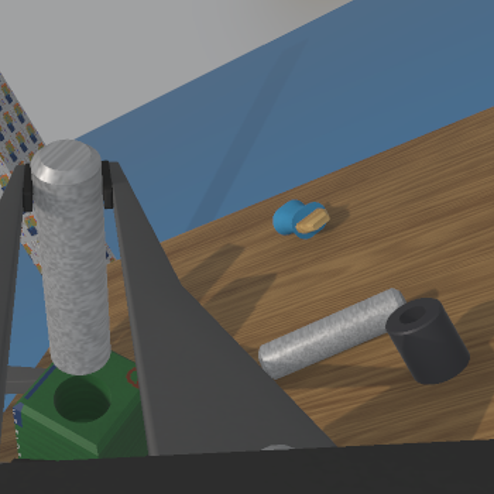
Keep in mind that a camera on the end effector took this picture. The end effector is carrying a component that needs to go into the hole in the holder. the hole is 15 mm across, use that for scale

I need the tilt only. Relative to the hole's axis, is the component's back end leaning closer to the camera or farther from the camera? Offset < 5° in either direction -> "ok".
ok
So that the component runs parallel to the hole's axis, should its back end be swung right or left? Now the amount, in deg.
1° right
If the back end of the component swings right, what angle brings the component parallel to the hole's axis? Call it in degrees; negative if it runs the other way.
+1
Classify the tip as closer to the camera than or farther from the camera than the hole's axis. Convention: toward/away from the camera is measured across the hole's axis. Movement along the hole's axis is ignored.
Closer
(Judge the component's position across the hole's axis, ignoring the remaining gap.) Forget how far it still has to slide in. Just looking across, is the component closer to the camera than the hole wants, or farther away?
closer
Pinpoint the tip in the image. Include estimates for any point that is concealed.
(81, 356)
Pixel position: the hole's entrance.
(82, 398)
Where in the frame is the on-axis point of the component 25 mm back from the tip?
(75, 281)
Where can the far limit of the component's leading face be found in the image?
(80, 340)
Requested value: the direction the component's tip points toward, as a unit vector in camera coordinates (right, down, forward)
[0.03, 0.81, 0.58]
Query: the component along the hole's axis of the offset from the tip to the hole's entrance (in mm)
23.4
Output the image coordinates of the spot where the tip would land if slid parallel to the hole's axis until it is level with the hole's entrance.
(84, 418)
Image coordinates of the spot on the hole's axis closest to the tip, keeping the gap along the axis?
(79, 336)
